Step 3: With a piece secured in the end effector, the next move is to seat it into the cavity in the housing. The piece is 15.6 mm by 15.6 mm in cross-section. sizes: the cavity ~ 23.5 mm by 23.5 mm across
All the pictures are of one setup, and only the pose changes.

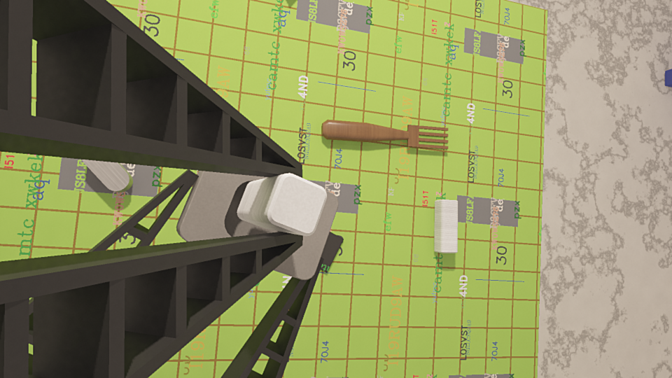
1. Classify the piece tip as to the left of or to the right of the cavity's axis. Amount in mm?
right, 0.2 mm

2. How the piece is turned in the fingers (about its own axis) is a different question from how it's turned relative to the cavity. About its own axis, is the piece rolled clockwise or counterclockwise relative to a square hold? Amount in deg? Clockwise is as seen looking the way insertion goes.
clockwise, 21°

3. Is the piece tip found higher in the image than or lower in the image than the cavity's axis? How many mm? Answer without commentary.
higher, 3.7 mm

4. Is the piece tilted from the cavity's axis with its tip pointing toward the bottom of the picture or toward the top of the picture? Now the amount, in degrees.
0°
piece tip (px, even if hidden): (260, 205)
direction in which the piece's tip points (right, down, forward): [-0.42, 0.02, 0.91]

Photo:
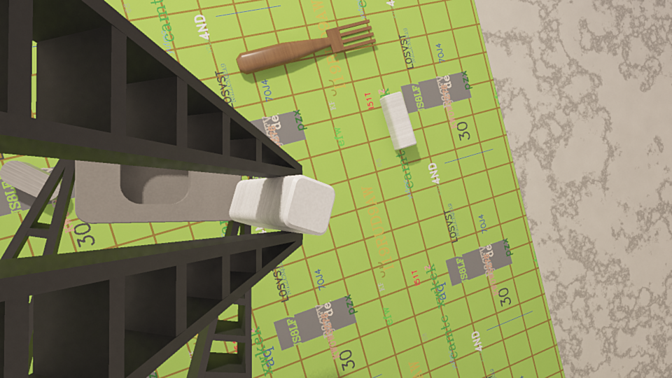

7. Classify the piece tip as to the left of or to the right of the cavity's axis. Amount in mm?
right, 32.8 mm

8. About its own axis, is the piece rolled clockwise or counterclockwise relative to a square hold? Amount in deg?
clockwise, 16°

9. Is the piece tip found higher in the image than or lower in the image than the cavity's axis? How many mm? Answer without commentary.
lower, 11.7 mm

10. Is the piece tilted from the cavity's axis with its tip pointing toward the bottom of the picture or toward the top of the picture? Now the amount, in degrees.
up, 1°
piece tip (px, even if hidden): (251, 204)
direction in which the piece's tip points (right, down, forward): [-0.57, 0.01, 0.82]

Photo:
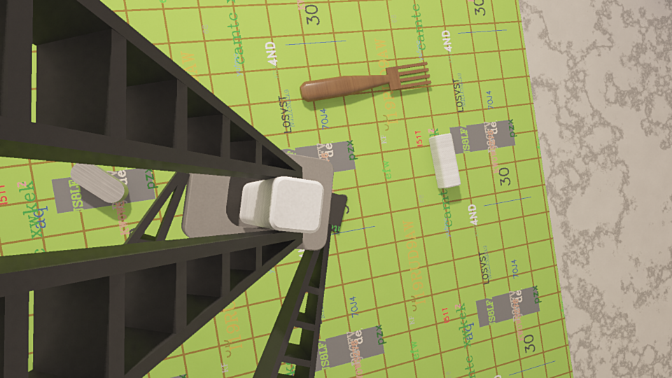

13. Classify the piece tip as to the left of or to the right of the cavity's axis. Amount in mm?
right, 0.7 mm

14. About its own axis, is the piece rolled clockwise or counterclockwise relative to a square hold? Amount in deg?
clockwise, 7°

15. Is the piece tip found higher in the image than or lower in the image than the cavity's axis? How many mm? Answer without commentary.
lower, 2.5 mm

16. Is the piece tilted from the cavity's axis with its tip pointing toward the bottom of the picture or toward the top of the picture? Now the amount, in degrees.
0°
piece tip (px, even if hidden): (260, 204)
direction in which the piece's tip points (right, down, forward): [-0.42, 0.02, 0.91]

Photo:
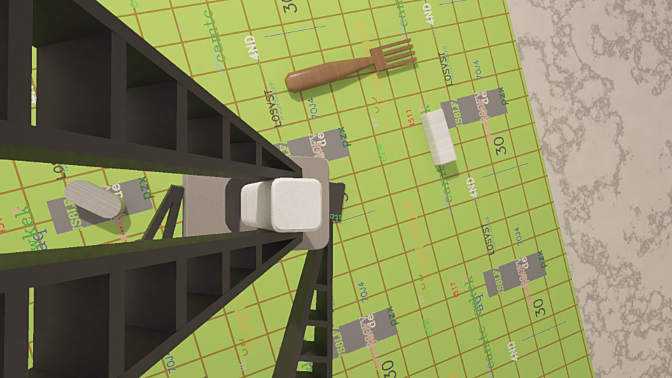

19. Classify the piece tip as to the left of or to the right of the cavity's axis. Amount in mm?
right, 1.9 mm

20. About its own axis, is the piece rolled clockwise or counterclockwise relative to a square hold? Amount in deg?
0°

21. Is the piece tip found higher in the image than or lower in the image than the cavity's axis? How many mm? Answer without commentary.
lower, 0.1 mm

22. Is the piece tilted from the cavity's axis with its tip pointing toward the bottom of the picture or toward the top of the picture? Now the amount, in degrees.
0°
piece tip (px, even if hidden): (261, 205)
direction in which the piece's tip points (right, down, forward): [-0.41, 0.02, 0.91]

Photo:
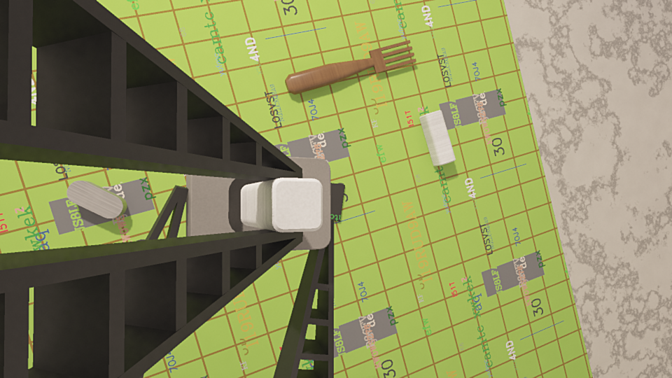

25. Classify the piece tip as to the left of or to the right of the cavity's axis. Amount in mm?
0.0 mm

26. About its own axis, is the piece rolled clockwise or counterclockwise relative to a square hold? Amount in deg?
0°

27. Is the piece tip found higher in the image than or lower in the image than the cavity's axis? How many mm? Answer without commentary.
0.0 mm

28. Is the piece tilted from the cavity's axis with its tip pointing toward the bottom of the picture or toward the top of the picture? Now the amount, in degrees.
0°
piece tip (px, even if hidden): (260, 205)
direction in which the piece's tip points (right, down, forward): [-0.42, 0.02, 0.91]

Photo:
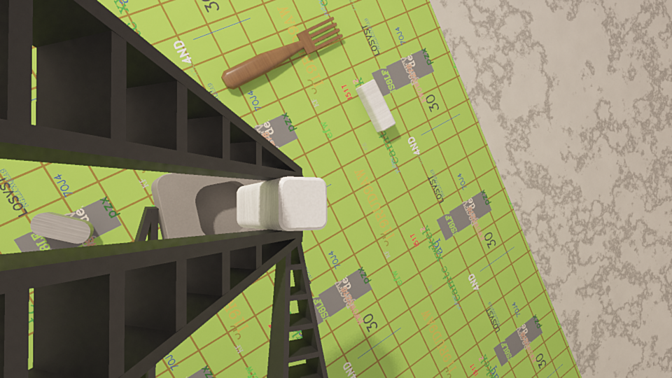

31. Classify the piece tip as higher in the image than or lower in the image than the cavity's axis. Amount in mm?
higher, 0.5 mm

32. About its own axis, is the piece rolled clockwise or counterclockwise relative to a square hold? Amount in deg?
0°

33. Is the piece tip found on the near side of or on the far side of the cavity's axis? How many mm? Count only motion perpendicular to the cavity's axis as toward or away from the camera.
far side, 4.2 mm

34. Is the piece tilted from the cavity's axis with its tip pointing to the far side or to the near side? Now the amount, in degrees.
far side, 1°
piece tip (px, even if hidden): (256, 206)
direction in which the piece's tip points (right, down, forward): [-0.49, 0.04, 0.87]
